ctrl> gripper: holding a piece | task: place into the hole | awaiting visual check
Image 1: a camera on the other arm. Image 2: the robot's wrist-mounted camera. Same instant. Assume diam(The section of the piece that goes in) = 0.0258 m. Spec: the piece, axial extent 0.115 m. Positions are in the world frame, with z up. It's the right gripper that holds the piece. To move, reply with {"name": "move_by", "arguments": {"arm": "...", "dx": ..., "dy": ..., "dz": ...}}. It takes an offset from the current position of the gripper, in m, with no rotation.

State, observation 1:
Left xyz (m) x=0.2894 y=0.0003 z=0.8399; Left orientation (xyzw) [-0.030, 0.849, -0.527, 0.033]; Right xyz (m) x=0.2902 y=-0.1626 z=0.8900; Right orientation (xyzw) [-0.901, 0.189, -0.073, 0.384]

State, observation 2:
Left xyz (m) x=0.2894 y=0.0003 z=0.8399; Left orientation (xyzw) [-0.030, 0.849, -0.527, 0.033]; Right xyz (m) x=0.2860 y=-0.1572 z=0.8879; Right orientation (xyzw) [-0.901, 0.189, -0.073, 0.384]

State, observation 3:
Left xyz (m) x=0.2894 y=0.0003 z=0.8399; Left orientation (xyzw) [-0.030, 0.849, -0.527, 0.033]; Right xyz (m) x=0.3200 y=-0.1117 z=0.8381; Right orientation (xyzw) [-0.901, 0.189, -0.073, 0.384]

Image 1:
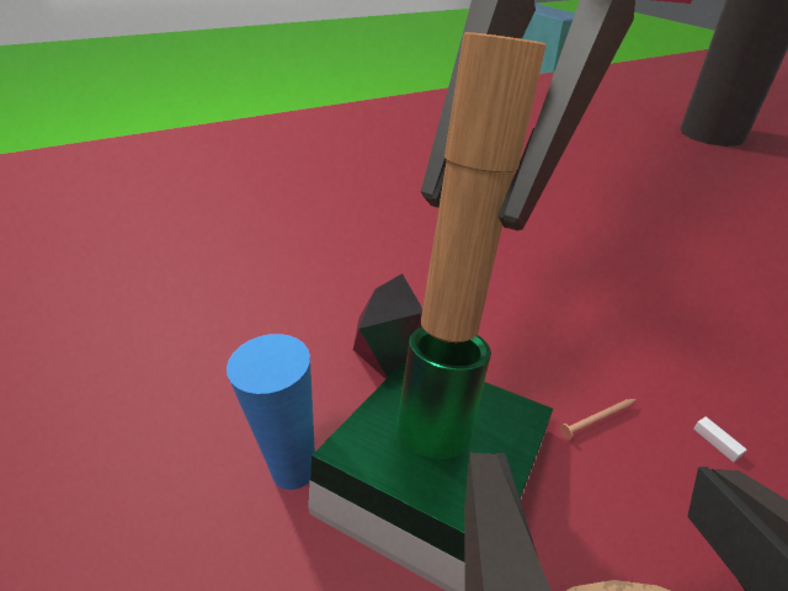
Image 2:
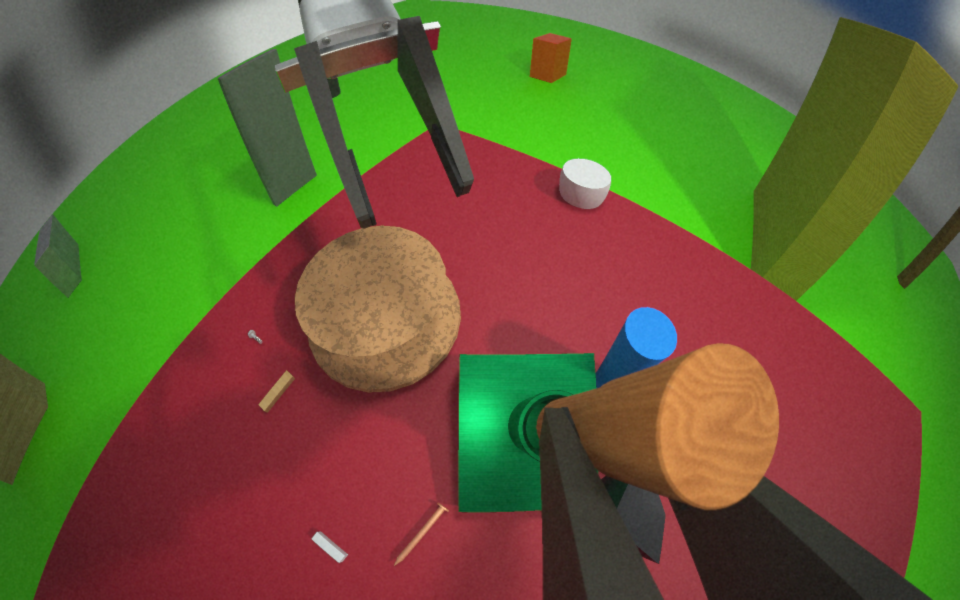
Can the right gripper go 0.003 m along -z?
{"name": "move_by", "arguments": {"arm": "right", "dx": 0.0000, "dy": 0.0000, "dz": -0.0030}}

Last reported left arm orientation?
[-0.030, 0.849, -0.527, 0.033]
